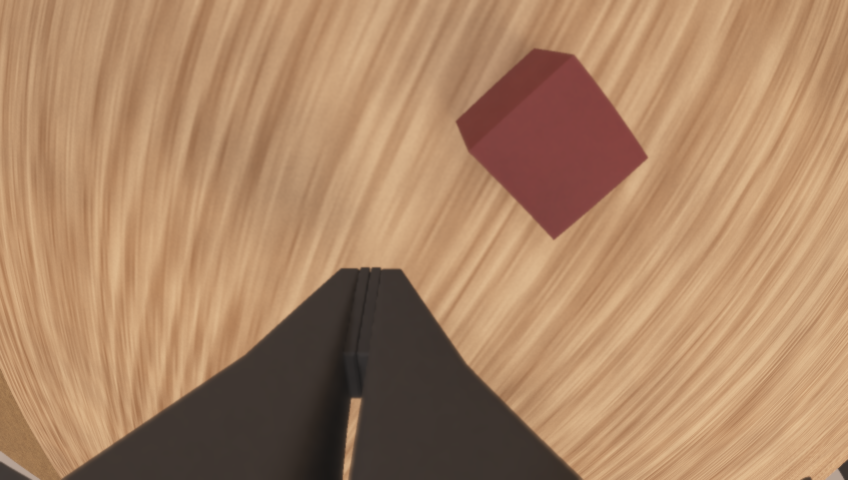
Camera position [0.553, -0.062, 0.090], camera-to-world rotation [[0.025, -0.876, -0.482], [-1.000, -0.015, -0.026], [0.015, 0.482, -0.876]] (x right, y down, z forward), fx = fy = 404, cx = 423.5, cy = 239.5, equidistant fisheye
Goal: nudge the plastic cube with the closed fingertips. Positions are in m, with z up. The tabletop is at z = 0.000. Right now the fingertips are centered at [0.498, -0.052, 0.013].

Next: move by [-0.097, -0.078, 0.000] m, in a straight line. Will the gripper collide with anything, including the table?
No

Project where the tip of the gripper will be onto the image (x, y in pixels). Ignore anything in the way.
[574, 472]

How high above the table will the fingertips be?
0.013 m

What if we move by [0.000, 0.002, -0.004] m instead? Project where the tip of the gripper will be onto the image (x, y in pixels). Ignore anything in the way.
[365, 279]

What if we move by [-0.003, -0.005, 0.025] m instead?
[390, 378]
